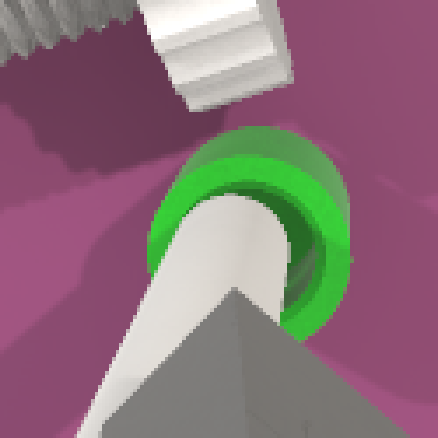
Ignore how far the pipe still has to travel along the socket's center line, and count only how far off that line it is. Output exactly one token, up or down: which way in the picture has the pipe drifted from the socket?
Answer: up
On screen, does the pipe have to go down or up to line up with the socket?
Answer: Down
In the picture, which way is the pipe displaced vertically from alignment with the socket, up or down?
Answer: Up
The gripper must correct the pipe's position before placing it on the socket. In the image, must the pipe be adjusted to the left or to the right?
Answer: To the right
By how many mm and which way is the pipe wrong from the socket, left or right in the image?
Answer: 2 mm left
